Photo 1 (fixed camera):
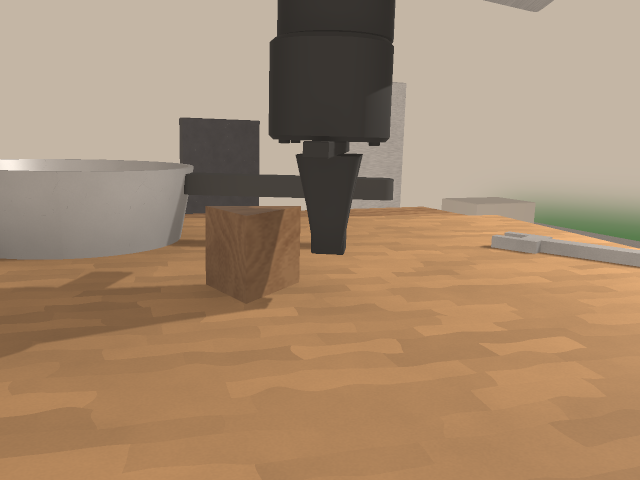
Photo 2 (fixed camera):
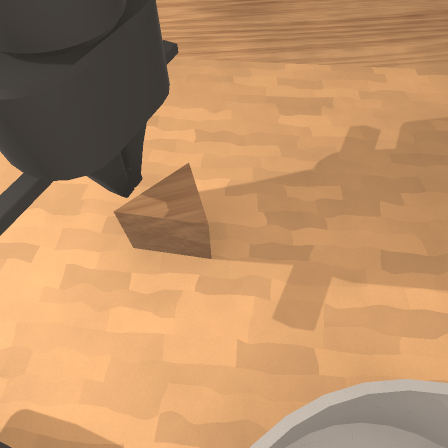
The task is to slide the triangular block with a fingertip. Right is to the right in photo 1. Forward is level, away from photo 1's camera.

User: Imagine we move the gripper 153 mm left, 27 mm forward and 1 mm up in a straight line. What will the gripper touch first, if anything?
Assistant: The triangular block
